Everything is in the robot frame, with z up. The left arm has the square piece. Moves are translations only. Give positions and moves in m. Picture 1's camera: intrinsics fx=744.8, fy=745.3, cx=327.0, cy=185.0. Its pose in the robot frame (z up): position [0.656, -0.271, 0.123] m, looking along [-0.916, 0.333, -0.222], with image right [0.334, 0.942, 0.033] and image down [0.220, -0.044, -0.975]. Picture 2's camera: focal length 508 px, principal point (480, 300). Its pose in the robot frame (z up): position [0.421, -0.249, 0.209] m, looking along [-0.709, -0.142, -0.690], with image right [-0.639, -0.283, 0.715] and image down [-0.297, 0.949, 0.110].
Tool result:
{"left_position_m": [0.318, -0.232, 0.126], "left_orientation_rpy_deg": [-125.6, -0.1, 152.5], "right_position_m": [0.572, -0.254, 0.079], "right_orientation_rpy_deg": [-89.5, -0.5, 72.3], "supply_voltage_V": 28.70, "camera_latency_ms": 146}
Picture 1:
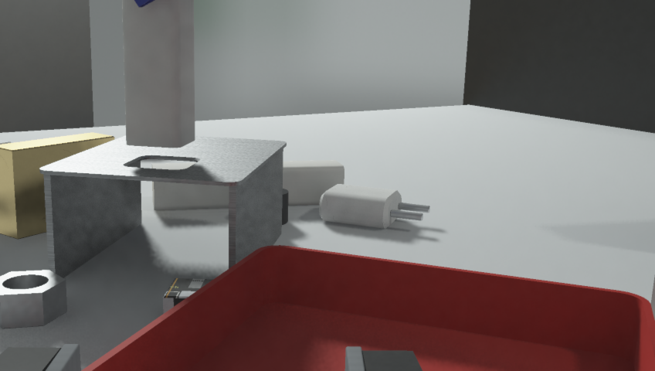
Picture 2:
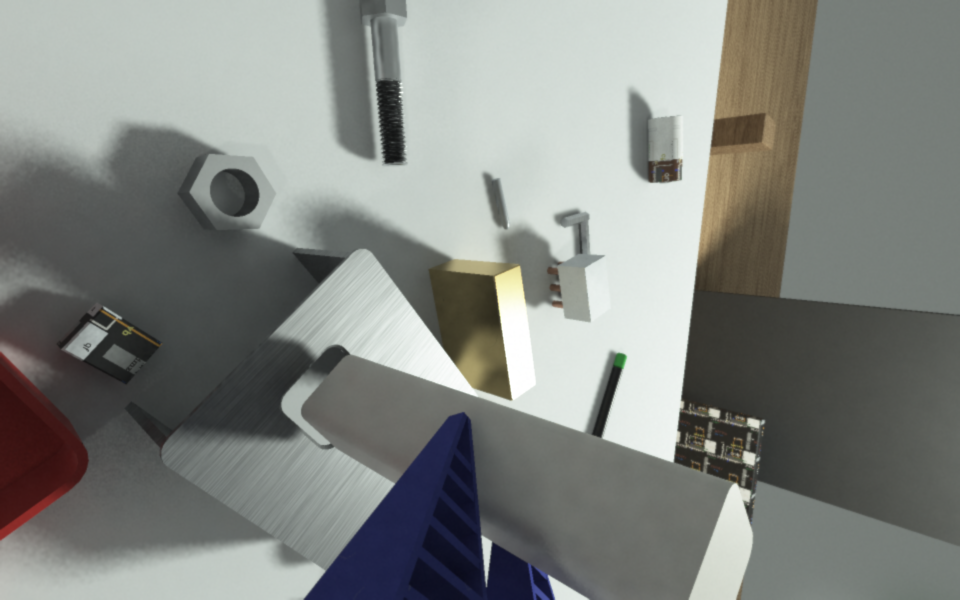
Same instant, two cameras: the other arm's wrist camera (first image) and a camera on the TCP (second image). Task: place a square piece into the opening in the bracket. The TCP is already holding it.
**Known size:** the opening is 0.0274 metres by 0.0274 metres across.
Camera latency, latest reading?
146 ms

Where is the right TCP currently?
[0.572, -0.254, 0.079]
